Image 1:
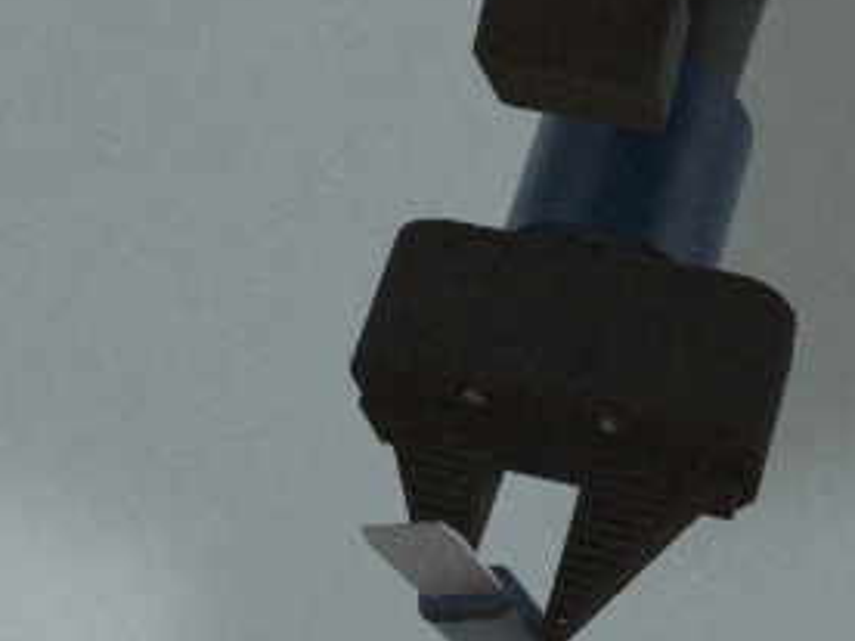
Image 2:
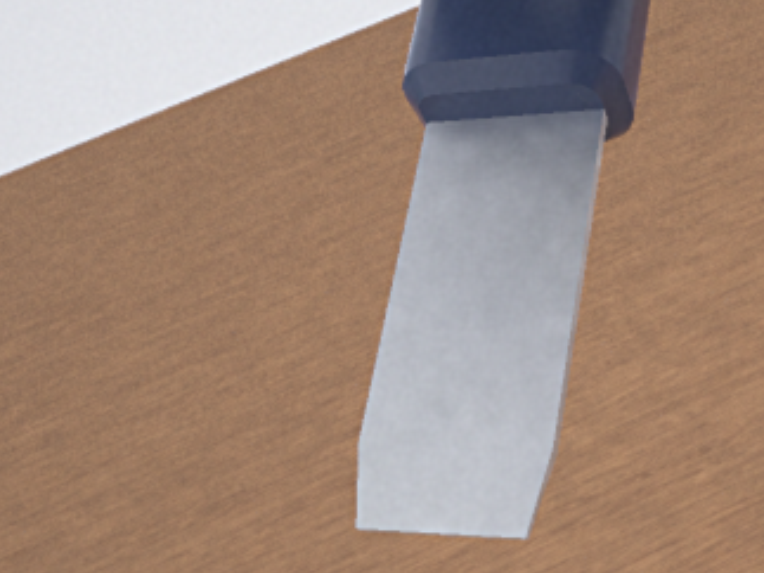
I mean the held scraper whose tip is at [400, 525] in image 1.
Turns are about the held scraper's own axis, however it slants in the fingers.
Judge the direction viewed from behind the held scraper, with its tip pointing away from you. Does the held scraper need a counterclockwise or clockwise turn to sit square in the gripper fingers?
Counterclockwise
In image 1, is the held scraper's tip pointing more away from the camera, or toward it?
Toward
